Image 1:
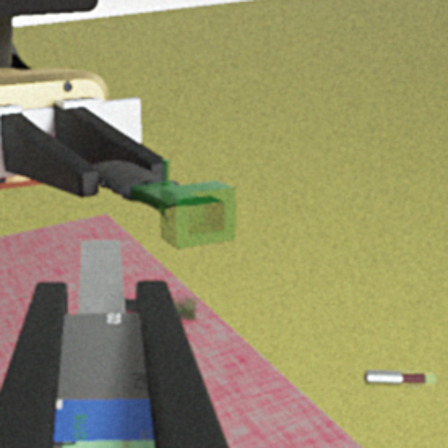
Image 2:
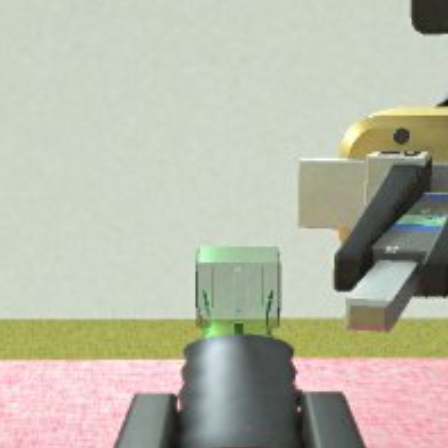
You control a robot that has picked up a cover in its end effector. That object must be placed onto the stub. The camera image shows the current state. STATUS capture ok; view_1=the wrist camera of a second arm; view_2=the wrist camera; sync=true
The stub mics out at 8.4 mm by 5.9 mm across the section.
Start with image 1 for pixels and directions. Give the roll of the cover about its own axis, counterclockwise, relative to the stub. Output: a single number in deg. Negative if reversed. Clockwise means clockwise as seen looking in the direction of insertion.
-1

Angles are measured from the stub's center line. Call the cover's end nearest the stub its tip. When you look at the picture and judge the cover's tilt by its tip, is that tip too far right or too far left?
The tip is too far right.

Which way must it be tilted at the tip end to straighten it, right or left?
left

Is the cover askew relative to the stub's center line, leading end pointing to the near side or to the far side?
Near side

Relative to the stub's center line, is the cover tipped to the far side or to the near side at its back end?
Far side

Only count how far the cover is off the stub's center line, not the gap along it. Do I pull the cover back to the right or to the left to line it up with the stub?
left

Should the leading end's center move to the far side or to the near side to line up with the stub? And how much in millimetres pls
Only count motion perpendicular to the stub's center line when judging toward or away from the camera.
1 mm to the far side
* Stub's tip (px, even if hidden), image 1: (100, 251)
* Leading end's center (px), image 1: (206, 218)
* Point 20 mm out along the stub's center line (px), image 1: (100, 218)
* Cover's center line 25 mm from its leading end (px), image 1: (162, 196)
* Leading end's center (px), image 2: (238, 279)
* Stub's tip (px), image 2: (366, 316)
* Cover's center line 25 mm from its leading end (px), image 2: (238, 331)
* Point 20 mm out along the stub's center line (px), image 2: (344, 346)
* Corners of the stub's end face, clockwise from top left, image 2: (349, 304), (384, 307), (383, 328), (349, 325)
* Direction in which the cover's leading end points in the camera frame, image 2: [-0.01, -0.49, 0.87]
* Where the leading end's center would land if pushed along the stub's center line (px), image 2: (242, 275)
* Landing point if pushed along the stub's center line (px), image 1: (208, 223)

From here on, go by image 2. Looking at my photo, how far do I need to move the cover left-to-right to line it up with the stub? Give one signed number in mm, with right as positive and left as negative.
+23 mm

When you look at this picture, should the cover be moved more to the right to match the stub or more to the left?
right

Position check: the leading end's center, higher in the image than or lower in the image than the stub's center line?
Higher

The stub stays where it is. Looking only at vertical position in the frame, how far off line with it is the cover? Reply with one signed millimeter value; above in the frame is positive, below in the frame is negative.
+6 mm
